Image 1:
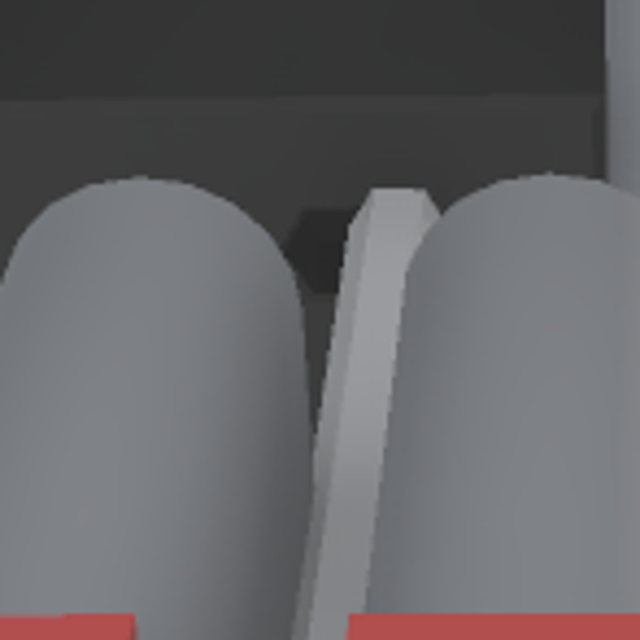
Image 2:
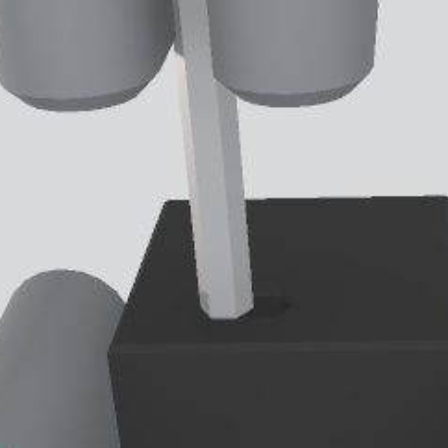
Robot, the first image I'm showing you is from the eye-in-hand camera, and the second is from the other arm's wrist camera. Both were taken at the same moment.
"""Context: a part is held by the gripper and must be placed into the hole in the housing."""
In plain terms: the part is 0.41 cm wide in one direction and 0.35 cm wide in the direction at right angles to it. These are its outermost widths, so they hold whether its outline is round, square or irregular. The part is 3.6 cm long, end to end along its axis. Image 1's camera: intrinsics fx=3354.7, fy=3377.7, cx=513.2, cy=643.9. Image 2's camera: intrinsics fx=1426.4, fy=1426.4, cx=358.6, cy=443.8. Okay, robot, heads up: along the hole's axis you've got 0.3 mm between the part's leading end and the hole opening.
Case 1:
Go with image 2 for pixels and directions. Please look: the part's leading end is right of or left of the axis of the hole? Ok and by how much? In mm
Left, 3 mm

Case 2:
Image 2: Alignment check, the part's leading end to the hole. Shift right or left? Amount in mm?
Right, 3 mm

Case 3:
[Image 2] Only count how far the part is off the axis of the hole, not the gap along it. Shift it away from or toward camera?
Away

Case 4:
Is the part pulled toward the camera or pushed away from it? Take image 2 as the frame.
pulled
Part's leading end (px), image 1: x=399, y=225
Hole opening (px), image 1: x=337, y=254
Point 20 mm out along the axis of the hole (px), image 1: x=294, y=519
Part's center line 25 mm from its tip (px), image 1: x=355, y=566
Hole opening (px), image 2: x=263, y=304
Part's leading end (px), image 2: x=227, y=309
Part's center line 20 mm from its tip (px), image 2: x=203, y=50
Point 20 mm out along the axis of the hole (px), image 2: x=244, y=47
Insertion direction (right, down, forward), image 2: [0.03, 0.84, 0.54]
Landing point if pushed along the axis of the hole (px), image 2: x=227, y=313
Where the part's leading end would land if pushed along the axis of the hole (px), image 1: x=400, y=222
